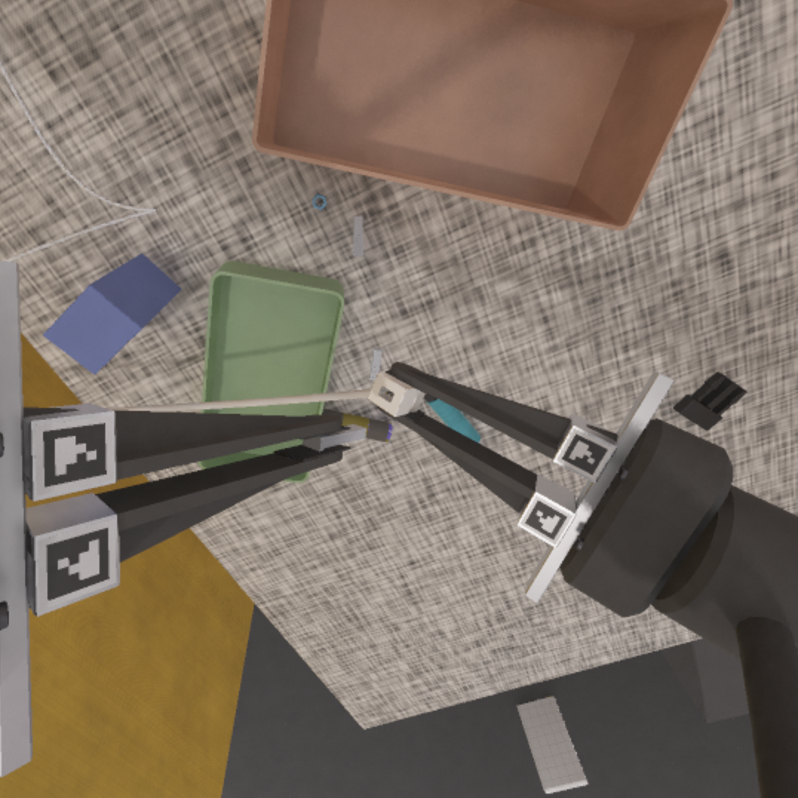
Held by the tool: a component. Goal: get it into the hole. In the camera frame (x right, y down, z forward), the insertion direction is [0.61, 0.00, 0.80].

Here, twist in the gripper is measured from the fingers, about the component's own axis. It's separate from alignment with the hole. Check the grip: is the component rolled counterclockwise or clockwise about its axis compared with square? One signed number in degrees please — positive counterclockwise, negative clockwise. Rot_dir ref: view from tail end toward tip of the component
-9

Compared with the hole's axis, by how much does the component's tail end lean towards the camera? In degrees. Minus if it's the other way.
0

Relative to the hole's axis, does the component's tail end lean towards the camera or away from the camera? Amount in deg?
0°

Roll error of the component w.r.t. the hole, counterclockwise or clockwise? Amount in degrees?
counterclockwise, 18°

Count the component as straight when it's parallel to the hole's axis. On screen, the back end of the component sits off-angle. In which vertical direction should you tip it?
Down

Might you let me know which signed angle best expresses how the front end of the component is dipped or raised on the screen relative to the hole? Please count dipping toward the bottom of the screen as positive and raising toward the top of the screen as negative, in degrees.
+2°
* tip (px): [359, 431]
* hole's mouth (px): [386, 394]
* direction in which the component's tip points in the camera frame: [0.62, 0.04, 0.79]
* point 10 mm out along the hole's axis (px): [374, 396]
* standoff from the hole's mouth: 25 mm
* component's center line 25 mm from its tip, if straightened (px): [319, 442]
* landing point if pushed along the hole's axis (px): [391, 422]
